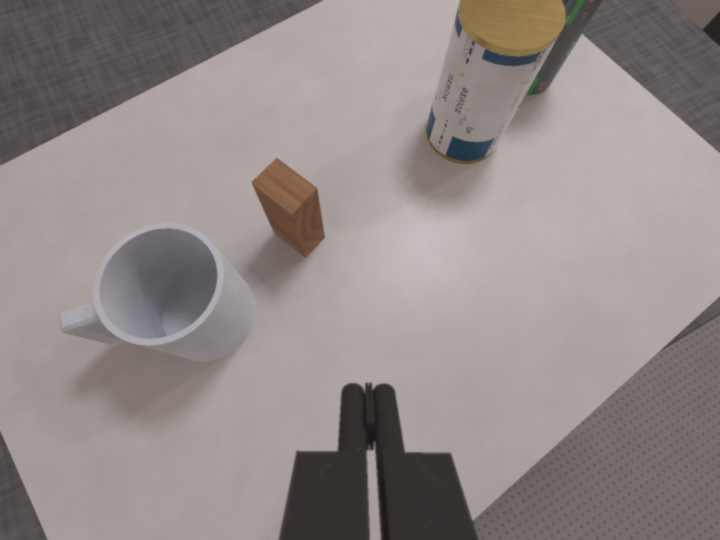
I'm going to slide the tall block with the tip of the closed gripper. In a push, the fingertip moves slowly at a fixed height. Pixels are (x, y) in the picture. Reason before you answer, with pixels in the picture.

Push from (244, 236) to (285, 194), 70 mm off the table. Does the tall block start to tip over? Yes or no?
Center of mass: (292, 213)
The push is 70 mm up, and the edge of the base is 12 mm past the center of mass.
Tipping takes table friction over about 0.2, and most tables have more.
Answer: Yes
